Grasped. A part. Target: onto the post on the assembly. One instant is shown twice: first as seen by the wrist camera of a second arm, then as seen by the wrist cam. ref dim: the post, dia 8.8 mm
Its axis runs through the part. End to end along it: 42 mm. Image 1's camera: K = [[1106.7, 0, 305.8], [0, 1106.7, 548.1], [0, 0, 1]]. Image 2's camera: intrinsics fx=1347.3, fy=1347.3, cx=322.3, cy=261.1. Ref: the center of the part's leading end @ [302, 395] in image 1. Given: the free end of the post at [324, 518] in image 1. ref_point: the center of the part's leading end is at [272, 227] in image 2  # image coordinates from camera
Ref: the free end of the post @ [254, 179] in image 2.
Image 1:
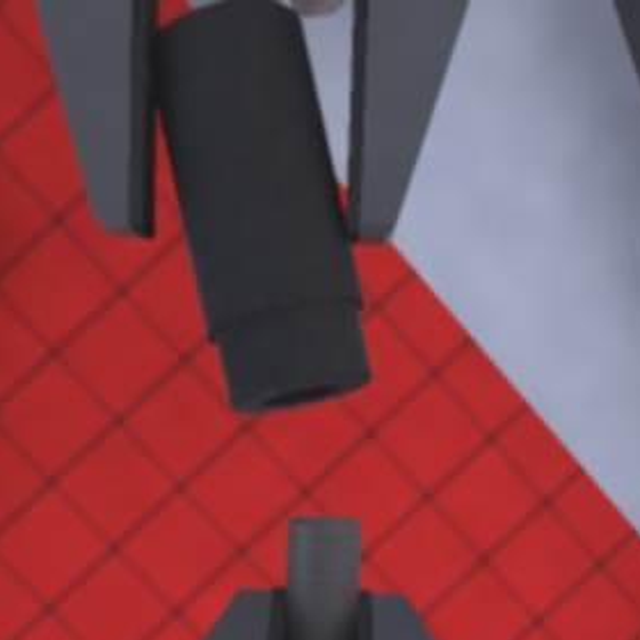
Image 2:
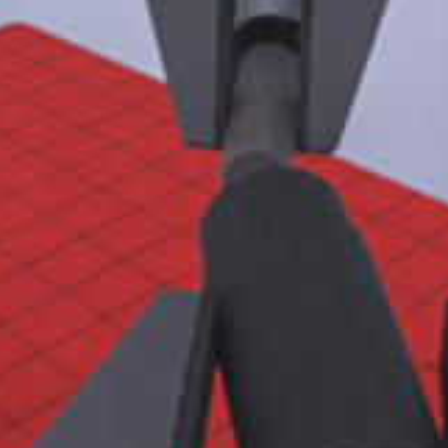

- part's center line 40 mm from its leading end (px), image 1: [227, 57]
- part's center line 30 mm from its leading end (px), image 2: [331, 424]
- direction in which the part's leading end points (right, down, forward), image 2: [-0.21, -0.64, 0.74]
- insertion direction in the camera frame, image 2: [0.03, -0.54, 0.84]
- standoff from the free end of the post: 0.0141 m
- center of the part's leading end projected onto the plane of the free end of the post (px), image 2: [280, 165]
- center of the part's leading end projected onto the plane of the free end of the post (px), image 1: [298, 518]
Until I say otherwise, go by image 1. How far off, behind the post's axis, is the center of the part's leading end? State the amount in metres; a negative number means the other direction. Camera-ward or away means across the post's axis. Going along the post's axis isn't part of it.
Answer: -0.0020
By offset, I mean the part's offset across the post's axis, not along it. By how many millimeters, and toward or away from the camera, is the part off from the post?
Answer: 2.0 mm toward the camera.
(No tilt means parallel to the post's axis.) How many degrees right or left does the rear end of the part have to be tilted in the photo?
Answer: 14° right.
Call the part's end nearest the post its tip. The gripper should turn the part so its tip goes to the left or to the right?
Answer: So the tip goes to the left.
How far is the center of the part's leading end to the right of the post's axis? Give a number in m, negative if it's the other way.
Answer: -0.0030
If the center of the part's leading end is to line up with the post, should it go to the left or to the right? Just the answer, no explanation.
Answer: right
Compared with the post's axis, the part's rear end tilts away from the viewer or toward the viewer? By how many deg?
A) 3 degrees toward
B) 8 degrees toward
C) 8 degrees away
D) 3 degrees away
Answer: C
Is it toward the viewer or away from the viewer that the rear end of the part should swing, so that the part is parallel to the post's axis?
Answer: toward
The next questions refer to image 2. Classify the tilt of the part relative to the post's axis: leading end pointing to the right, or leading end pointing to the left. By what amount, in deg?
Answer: left, 15 degrees
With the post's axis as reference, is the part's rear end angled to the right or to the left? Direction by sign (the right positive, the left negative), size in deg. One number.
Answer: 15
